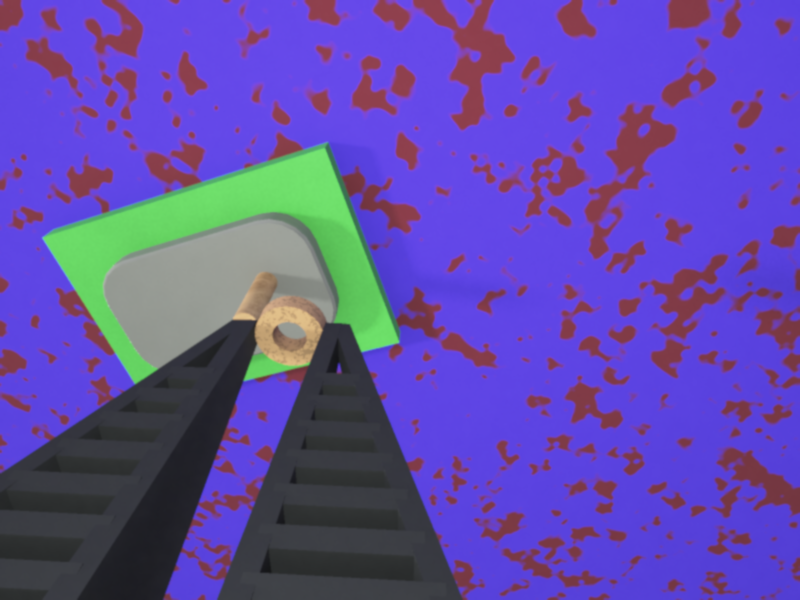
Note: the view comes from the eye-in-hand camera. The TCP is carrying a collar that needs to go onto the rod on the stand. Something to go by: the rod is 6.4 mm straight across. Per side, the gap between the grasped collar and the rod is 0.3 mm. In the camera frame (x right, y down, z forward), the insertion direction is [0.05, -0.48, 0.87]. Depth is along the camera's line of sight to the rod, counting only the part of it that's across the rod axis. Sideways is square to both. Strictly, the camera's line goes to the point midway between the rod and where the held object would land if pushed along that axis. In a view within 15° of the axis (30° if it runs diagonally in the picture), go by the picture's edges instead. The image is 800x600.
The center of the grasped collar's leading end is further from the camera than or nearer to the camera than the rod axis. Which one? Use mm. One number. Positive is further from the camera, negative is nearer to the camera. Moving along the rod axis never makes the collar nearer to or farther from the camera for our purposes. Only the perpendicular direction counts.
-20.6
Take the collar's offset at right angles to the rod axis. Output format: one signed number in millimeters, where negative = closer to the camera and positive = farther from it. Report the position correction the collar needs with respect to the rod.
20.6
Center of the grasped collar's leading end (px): (294, 324)
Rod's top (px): (244, 323)
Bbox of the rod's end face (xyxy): [232, 313, 257, 334]
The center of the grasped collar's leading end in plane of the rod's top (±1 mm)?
No
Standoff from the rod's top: 22.6 mm
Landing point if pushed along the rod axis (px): (312, 275)
